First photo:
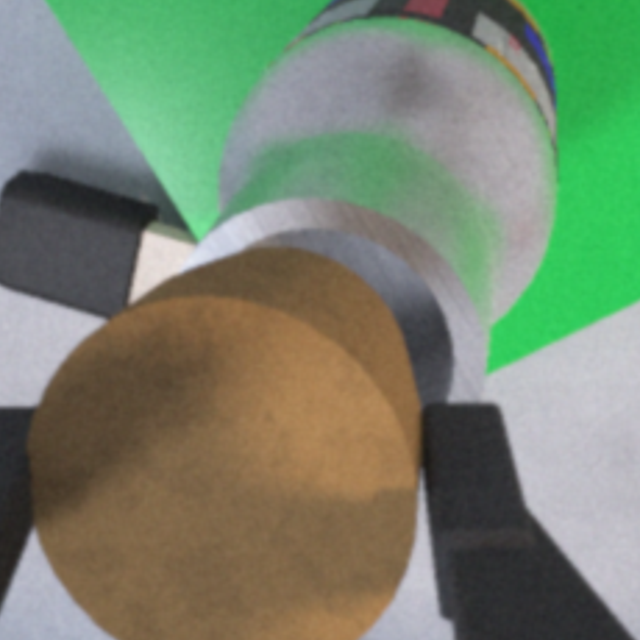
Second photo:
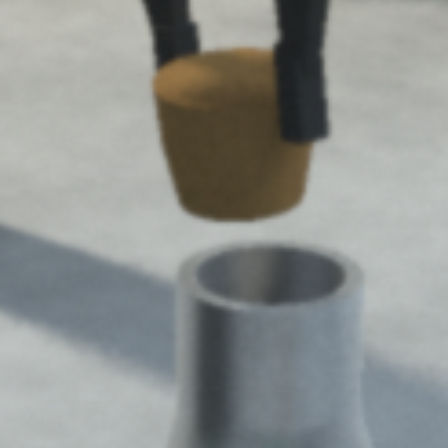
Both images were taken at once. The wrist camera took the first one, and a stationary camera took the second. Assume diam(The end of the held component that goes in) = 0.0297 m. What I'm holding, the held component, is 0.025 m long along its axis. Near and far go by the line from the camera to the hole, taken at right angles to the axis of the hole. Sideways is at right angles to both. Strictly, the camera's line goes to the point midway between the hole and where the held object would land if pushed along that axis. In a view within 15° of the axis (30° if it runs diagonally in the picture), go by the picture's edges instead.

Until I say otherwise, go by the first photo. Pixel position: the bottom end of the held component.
(283, 369)
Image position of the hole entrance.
(320, 354)
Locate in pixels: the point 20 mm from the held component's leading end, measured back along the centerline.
(231, 464)
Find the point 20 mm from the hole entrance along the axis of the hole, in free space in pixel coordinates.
(283, 448)
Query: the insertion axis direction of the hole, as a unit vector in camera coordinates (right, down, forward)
[0.17, -0.20, 0.96]
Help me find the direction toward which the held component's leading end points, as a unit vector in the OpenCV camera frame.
[0.17, -0.12, 0.98]
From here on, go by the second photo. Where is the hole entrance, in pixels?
(270, 274)
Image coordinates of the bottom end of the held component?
(241, 195)
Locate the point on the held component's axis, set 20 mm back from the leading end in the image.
(235, 100)
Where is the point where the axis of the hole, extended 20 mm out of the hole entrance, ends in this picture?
(271, 180)
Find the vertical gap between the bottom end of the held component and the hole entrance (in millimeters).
18.7 mm
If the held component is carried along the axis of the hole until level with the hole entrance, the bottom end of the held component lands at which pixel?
(240, 284)
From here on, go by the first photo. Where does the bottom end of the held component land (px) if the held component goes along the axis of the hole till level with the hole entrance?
(317, 290)
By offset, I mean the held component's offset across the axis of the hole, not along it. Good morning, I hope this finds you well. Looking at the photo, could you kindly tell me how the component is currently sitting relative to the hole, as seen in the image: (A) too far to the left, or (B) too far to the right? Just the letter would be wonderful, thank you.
A
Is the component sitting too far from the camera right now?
No
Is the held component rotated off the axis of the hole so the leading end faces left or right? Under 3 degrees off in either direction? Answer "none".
none
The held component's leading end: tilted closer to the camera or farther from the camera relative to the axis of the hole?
farther
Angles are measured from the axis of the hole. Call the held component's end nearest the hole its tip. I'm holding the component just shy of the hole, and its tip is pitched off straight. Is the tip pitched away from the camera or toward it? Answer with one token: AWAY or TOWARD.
AWAY
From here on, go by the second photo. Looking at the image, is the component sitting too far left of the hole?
Yes
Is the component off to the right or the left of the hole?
It's off to the left.
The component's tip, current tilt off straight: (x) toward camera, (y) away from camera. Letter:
y
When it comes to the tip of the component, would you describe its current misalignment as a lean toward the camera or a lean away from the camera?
Away
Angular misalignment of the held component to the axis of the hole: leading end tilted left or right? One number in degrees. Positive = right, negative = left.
4
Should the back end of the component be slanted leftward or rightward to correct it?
It should be slanted rightward.
